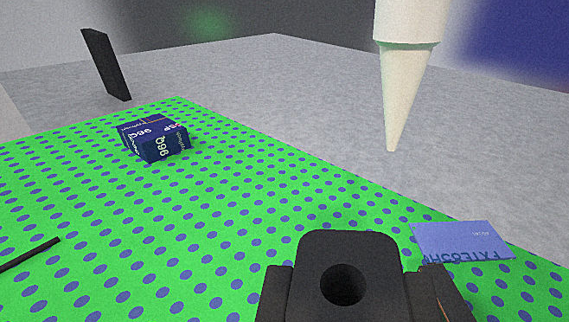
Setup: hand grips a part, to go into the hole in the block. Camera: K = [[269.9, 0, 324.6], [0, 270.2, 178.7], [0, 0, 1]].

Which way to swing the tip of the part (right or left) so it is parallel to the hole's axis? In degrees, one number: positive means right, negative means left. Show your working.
Tip at [391, 149]
30 mm back along its center line: [410, 16]
If it were straight, that would be at [412, 17]
The difference has a component of 1.4 px left
At about 5.2 px/mm, that's 1.4 / 5.2 = 0.3 mm
Its tail end leans asin(0.3 / 30) = 1° that way, so its tip points right
Answer: -1

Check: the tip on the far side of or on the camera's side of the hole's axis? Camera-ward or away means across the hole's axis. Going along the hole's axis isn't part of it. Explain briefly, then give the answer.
Tip at [391, 149], hole at [343, 283]
Gap along the axis ≈ 43.9 mm
Pushed straight in, it lands at [374, 255]
Its miss has a component of 33.1 px away from the camera
Scale that way ≈ 2.49 px/mm
Offset = 33.1 / 2.49 = 13.3 mm
Answer: far side

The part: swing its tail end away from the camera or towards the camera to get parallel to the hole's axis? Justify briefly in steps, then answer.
Tip at [391, 149]
30 mm back along its center line: [410, 16]
If it were straight, that would be at [412, 17]
The difference has a component of 1.0 px away from the camera
At about 0.66 px/mm, that's 1.0 / 0.66 = 1.5 mm
Its tail end leans asin(1.5 / 30) = 3° that way, so its tip points towards the camera
Answer: towards
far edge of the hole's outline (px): [346, 264]
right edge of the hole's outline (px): [366, 287]
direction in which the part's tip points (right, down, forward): [0.01, 0.83, 0.56]
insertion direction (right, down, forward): [0.01, 0.80, 0.60]
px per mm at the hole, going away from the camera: 2.8
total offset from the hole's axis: 16.3 mm
